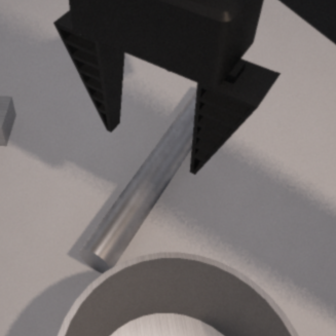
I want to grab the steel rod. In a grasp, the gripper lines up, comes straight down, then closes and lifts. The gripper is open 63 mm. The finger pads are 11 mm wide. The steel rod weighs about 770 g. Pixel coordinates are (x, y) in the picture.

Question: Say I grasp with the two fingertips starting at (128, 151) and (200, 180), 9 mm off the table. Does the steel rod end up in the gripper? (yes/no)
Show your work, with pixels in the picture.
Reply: Way in: clear.
The fingers overlap it by 17 mm from their tips.
Width at the pads: 25 mm
Once gripped, the pads press on it head-on.
Weight: about 770 g
Center of mass: (163, 162), 1 mm horizontally from the middle of where it's gripped
The pads can hold that.
Answer: yes
